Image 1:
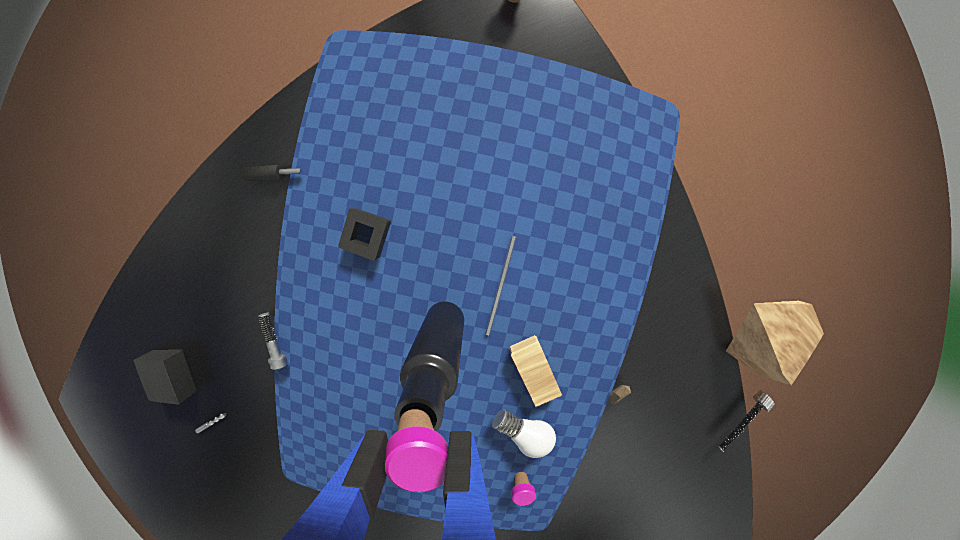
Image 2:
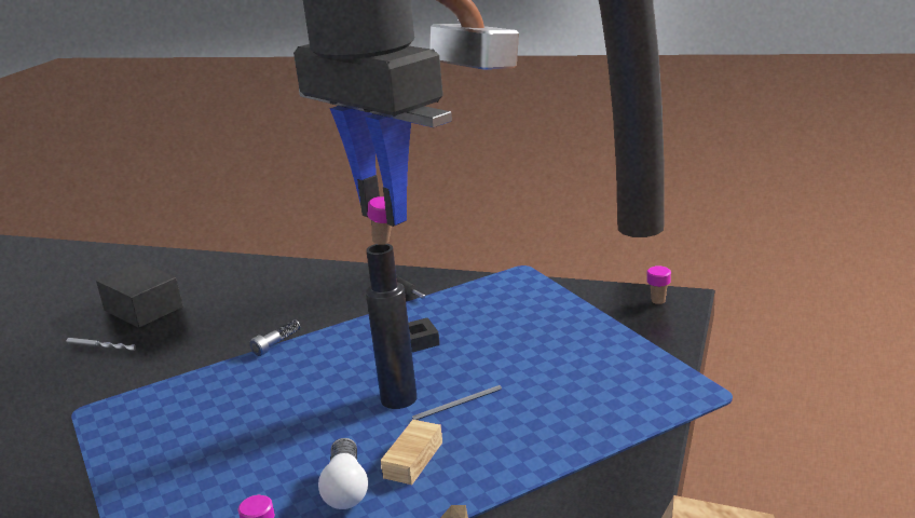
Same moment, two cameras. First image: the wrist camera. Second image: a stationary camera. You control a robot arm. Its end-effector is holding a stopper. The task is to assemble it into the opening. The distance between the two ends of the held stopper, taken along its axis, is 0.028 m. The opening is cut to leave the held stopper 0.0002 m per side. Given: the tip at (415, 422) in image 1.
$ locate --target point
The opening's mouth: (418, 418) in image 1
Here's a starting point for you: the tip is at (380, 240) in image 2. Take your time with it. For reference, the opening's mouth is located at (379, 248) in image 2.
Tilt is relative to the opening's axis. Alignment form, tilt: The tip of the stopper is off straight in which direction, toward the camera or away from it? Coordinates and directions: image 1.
The tip is off straight by 7.5° away from the camera.
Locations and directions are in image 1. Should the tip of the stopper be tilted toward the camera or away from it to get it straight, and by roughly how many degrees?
Toward the camera, 7.5°
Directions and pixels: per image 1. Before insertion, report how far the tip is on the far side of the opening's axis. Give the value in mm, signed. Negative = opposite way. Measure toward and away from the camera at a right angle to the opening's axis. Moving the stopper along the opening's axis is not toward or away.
-1.6
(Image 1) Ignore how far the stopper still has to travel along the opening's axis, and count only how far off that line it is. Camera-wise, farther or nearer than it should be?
Nearer
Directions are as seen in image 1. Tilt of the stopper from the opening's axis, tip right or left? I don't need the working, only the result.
left
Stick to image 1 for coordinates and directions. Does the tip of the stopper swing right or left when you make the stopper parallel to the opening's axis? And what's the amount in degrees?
right, 9.2°
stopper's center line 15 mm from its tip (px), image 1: (416, 445)
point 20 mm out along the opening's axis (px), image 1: (409, 451)
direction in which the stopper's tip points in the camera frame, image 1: [-0.20, -0.09, 0.98]
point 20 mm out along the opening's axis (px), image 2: (375, 220)
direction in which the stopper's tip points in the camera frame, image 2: [-0.10, 0.86, 0.50]
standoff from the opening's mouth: 5.4 mm
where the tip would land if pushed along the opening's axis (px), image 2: (381, 247)
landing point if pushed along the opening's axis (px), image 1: (417, 414)
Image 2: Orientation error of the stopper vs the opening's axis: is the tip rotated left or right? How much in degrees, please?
left, 9.8°
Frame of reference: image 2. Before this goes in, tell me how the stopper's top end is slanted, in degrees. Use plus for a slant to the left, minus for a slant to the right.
-9.8°
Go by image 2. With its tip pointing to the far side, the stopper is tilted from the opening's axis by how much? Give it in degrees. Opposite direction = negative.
6.7
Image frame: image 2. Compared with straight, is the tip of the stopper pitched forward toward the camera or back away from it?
The tip is pitched back away from the camera.
